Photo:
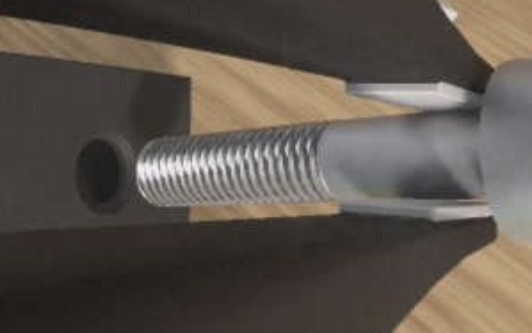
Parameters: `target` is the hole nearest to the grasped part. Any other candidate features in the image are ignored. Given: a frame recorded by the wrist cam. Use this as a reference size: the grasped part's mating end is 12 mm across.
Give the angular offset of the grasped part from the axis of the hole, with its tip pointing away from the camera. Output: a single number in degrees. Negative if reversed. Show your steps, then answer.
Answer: If it were straight, the grasped part would be seen about 45° from end-on
It's seen about 41° from end-on
Its rear end leans 45 - 41 = 4° toward the camera, so its tip points away from the camera
=> 4
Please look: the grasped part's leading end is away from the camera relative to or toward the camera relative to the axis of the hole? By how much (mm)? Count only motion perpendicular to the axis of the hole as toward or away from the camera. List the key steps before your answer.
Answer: Tip at (159, 172), hole at (107, 172)
Gap along the axis ≈ 8.6 mm
Pushed straight in, it lands at (126, 173)
Its miss has a component of 19.1 px away from the camera
Scale that way ≈ 4.1 px/mm
Offset = 19.1 / 4.1 = 4.7 mm
=> away, 4.7 mm
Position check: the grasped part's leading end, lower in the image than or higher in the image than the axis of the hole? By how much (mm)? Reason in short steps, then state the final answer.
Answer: Tip at (159, 172), hole at (107, 172)
Gap along the axis ≈ 8.6 mm
Pushed straight in, it lands at (126, 173)
Its miss has a component of 1.1 px down in the image
Scale that way ≈ 5.57 px/mm
Offset = 1.1 / 5.57 = 0.2 mm
=> lower, 0.2 mm
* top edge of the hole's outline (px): (107, 137)
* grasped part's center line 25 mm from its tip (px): (266, 165)
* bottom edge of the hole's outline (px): (107, 206)
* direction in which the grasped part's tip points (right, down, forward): [-0.79, -0.01, 0.61]
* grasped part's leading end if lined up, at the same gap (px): (140, 172)
